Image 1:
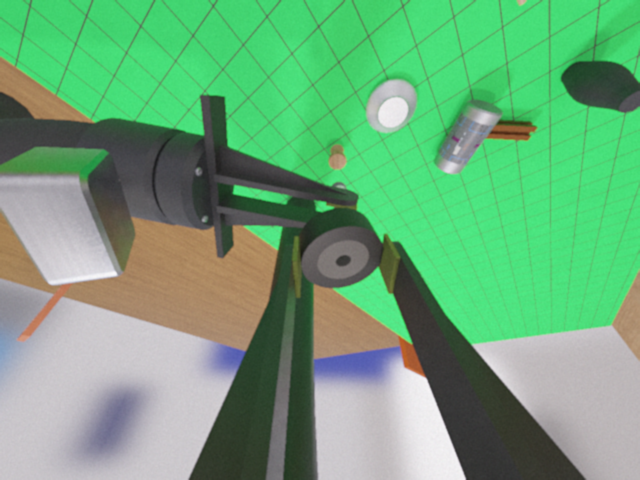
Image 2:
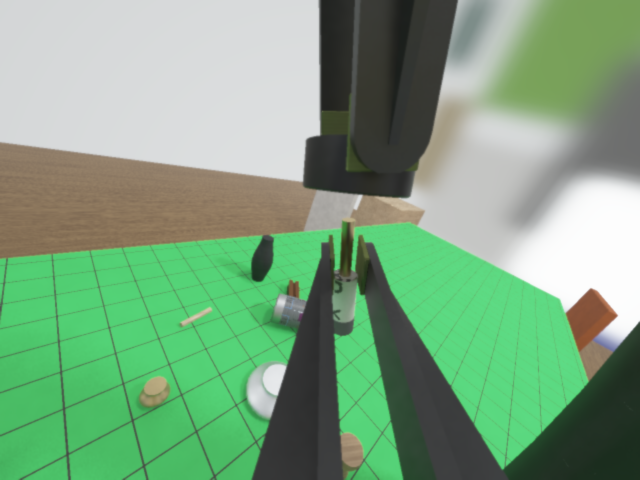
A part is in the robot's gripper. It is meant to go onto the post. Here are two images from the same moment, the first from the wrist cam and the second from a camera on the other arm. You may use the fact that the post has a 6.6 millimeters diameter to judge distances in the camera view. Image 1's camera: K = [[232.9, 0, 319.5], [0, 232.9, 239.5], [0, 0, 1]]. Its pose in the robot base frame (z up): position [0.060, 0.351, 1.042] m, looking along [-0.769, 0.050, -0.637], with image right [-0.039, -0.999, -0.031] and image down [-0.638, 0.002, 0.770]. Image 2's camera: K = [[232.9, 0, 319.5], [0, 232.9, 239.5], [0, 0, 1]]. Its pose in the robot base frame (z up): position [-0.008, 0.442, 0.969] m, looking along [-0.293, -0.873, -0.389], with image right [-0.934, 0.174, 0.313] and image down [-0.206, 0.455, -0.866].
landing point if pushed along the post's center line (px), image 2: (352, 226)
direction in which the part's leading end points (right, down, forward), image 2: [-0.09, 0.96, 0.25]
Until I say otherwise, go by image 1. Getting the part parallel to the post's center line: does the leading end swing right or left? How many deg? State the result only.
right, 7°
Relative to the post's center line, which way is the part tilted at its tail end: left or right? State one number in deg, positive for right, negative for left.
7
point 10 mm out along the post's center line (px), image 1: (350, 235)
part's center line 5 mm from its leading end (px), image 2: (356, 180)
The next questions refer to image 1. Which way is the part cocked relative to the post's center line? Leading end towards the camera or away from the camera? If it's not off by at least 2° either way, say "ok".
towards
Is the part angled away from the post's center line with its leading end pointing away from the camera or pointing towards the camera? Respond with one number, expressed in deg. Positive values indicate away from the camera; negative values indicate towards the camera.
-8
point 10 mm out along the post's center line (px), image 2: (349, 199)
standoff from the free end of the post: 0.016 m
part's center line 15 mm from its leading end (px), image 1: (341, 256)
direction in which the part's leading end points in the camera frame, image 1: [-0.17, -0.62, 0.76]
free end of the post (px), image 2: (348, 219)
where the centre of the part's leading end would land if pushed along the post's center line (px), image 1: (333, 226)
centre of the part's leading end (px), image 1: (335, 239)
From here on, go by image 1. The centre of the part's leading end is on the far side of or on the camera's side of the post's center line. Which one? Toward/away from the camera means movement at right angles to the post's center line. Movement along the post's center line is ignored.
camera's side
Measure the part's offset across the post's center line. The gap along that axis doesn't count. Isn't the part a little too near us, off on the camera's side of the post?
Yes
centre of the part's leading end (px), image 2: (355, 192)
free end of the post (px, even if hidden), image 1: (348, 227)
